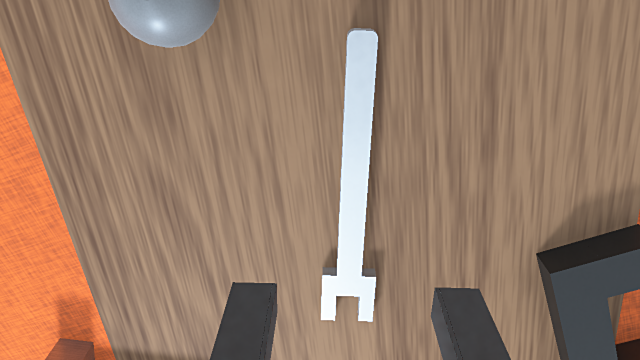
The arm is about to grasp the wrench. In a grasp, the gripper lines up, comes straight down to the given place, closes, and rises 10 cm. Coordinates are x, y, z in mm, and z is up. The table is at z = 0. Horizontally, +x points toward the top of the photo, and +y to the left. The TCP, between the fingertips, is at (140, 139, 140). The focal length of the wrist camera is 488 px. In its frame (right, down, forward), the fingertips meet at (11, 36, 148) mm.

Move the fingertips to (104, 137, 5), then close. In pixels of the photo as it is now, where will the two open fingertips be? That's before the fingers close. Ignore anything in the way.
(305, 200) and (385, 202)

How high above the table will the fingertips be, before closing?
5 mm

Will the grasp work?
Yes

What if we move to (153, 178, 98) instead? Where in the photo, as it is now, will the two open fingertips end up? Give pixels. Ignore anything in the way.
(180, 195) and (307, 198)
